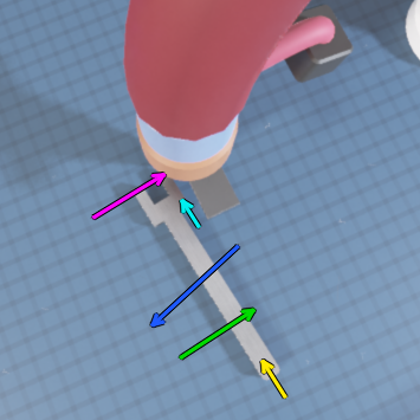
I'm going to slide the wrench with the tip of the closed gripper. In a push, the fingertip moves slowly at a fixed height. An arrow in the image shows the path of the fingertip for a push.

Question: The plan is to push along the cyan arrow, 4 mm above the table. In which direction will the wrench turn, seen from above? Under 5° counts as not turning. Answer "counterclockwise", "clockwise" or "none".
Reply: none
